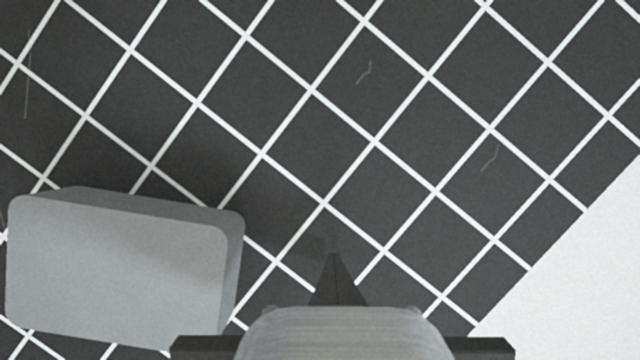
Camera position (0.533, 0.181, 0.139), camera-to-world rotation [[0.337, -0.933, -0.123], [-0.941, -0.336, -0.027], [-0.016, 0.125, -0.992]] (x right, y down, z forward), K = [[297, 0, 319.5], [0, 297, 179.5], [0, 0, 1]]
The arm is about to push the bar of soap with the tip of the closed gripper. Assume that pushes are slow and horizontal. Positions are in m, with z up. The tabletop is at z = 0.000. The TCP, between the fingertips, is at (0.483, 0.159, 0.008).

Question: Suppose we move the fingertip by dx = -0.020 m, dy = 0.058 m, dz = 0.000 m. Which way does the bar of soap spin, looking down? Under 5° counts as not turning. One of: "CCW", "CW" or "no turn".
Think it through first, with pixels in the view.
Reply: The push goes from (333, 262) to (201, 261).
In the view, it goes mostly left.
The center of mass is at (134, 265). Projected to the push's height, it's at (141, 260).
The push's line passes through the center of mass.
Pushing left, through the center of mass, slides it with almost no turn.
Answer: no turn

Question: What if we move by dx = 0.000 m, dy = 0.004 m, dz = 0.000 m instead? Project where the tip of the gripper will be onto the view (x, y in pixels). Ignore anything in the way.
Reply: (324, 259)

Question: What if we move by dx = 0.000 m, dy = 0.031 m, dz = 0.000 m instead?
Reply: (269, 240)

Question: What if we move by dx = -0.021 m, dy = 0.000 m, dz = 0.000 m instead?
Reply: (318, 302)
